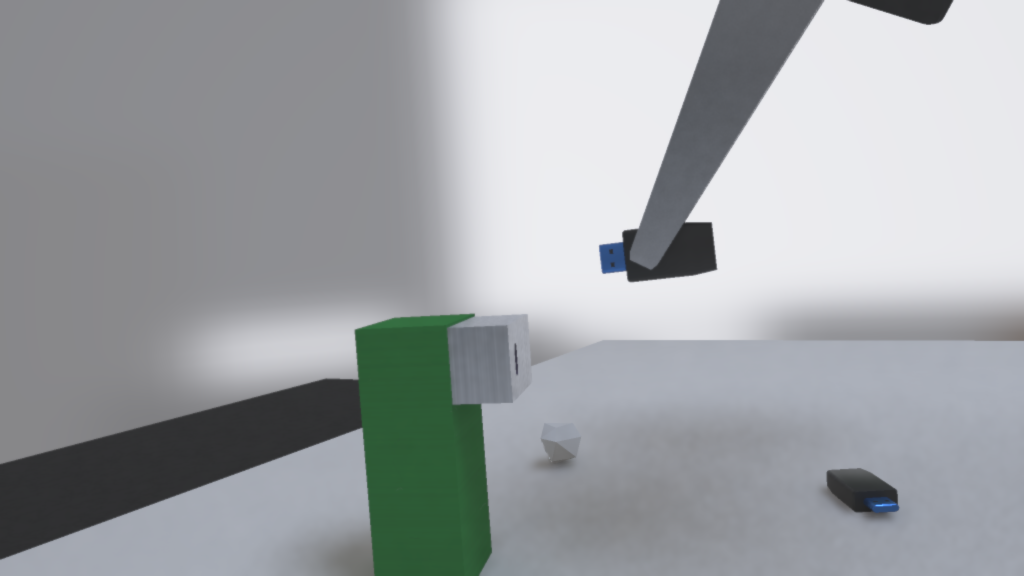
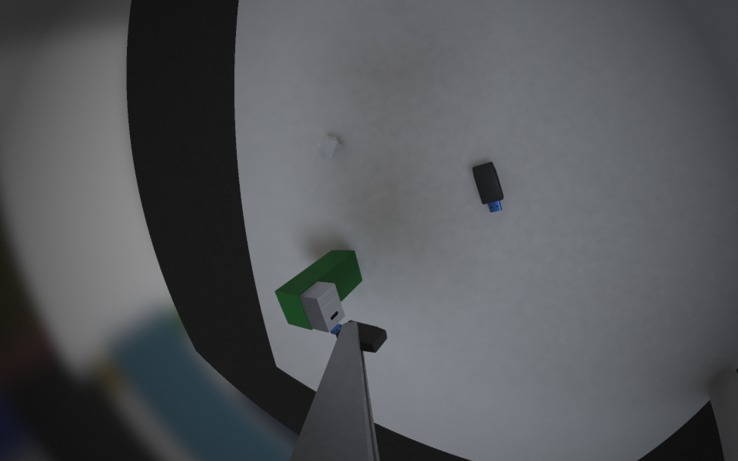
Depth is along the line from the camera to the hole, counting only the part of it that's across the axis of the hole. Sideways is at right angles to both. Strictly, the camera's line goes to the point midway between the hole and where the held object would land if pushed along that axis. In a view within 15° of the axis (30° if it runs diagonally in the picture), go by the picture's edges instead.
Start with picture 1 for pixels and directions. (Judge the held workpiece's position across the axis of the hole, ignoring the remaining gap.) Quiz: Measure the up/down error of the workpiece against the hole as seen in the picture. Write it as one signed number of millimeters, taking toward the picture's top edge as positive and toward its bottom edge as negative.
+26.3 mm

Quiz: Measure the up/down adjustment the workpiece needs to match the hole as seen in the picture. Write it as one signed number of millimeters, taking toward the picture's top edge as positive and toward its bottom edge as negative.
-26.3 mm

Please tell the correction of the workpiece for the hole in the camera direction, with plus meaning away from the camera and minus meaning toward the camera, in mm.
-10.6 mm

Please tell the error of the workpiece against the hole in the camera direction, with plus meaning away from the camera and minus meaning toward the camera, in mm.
+10.6 mm

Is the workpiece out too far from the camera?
Yes

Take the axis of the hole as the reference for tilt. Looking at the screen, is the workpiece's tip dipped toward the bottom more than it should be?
Yes
